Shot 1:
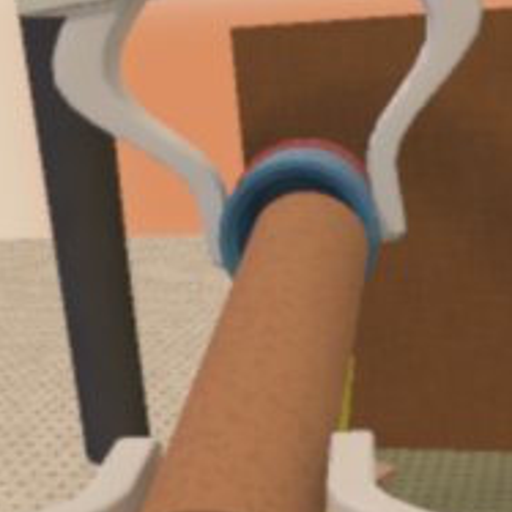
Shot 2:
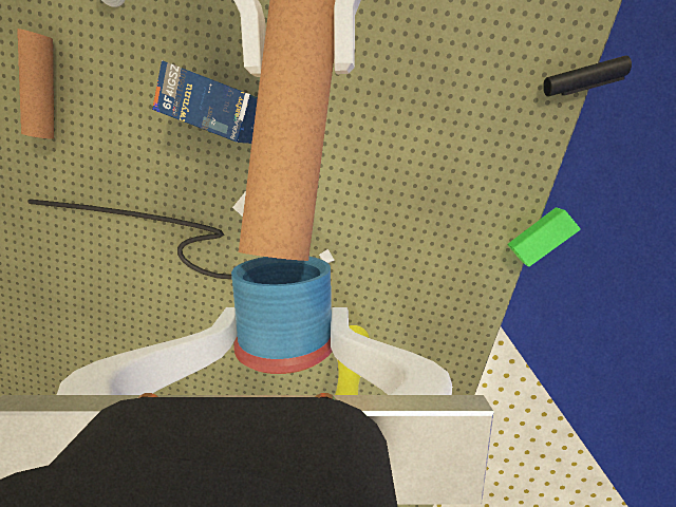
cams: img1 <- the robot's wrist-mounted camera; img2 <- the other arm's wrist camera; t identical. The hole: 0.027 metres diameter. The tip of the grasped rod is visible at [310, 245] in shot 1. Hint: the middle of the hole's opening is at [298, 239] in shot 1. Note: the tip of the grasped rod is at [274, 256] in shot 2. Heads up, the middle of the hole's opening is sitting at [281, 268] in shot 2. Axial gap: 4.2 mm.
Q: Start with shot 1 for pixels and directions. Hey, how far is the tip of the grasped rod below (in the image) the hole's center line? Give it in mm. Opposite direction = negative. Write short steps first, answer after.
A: Tip at [310, 245], hole at [298, 239]
Gap along the axis ≈ 4.2 mm
Pushed straight in, it lands at [311, 241]
Its miss has a component of 1.7 px toward the bottom of the picture
Scale that way ≈ 4.59 px/mm
Offset = 1.7 / 4.59 = 0.4 mm
Answer: 0.4

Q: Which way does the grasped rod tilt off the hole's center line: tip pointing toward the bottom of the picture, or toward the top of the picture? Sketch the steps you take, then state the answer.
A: Tip at [310, 245]
50 mm back along its center line: [269, 392]
If it were straight, that would be at [291, 310]
The difference has a component of 86.3 px toward the bottom of the picture
At about 5.95 px/mm, that's 86.3 / 5.95 = 14.5 mm
Its back end leans asin(14.5 / 50) = 17° that way, so its tip points toward the top of the picture
Answer: Up

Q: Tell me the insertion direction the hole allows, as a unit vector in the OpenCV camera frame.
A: [0.00, -0.24, 0.97]

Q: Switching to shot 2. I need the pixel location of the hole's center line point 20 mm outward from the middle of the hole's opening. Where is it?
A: [279, 212]

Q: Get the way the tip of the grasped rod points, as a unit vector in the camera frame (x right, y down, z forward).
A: [-0.13, 0.99, 0.01]

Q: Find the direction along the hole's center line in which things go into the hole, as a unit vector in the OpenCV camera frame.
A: [0.00, 0.96, 0.28]

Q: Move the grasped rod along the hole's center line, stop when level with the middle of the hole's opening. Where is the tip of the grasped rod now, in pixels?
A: [274, 267]

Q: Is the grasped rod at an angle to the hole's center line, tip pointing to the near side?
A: Yes
